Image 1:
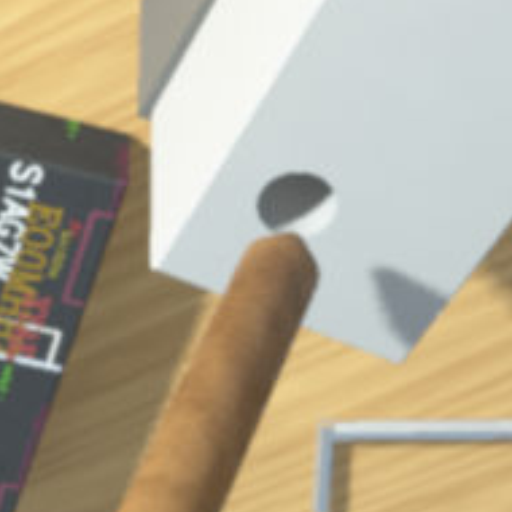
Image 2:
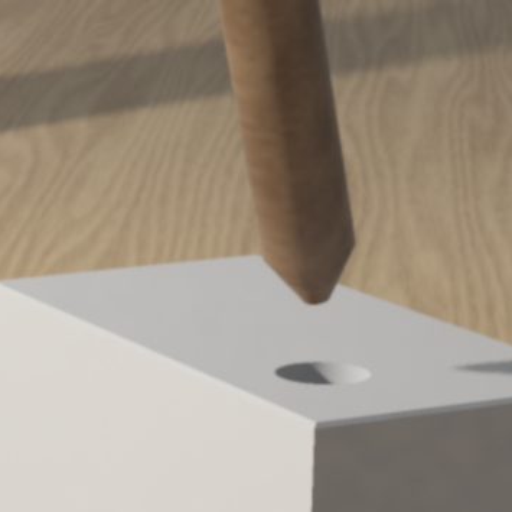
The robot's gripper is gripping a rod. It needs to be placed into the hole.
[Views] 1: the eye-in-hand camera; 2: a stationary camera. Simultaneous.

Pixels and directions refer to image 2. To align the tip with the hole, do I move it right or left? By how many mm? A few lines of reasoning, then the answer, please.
Tip at (316, 298), hole at (322, 373)
Gap along the axis ≈ 6.7 mm
Pushed straight in, it lands at (314, 374)
Its miss has a component of 8.3 px left
Scale that way ≈ 11.48 px/mm
Offset = 8.3 / 11.48 = 0.7 mm
=> 0.7 mm right
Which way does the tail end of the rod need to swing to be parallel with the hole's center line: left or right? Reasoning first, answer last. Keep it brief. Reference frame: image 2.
Tip at (316, 298)
20 mm back along its center line: (282, 86)
If it were straight, that would be at (324, 67)
The difference has a component of 41.2 px left
At about 11.94 px/mm, that's 41.2 / 11.94 = 3.5 mm
Its tail end leans asin(3.5 / 20) = 10° that way, so its tip points right
=> Right
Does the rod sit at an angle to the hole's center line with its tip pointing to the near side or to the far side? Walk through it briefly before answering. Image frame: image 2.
If it were straight, the rod would be seen about 78° from end-on
It's seen about 63° from end-on
Its tail end leans 78 - 63 = 15° to the near side, so its tip points to the far side
=> Far side
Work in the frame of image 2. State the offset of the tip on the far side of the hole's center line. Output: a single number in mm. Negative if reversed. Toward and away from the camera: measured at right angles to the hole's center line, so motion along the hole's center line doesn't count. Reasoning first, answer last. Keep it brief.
Image 2: tip at (316, 298), hole at (322, 373)
Image 1: tip at (293, 241), hole at (296, 205)
Let g be the gap along the axis, d the offset away from image 2's camera, and s the offset to the right in image 2
s ≈ -0.7 mm
In image 2 it looks 6.4 mm out along the axis: 0.97 g + 0.24 d = 6.4
In image 1 it looks -0.7 mm across the axis (right is positive): 0.91 d + 0.42 s = -0.7
Solving: g = 6.7 mm, d = -0.4 mm
=> -0.4
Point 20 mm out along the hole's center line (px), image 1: (306, 329)
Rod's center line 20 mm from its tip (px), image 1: (238, 363)
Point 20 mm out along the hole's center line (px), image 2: (330, 145)
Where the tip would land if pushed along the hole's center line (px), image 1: (290, 201)
